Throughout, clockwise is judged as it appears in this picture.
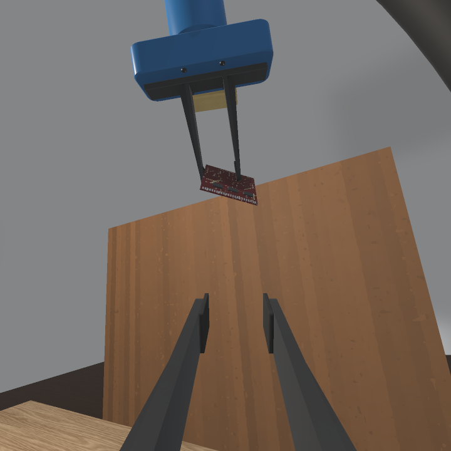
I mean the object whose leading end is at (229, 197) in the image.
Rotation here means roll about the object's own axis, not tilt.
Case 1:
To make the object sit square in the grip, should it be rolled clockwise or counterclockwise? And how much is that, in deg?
counterclockwise, 25 degrees
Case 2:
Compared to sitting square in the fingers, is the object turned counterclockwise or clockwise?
clockwise
